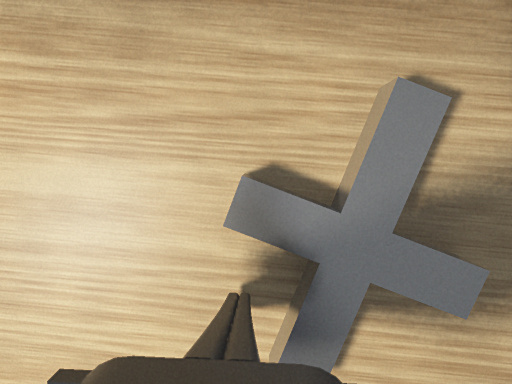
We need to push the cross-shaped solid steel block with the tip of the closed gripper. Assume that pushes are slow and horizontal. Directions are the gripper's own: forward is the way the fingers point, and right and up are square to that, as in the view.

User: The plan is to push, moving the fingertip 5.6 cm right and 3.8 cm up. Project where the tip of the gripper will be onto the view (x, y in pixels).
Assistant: [364, 230]

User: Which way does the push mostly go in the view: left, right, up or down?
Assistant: right

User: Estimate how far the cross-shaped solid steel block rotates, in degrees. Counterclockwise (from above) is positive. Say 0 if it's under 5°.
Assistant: 0
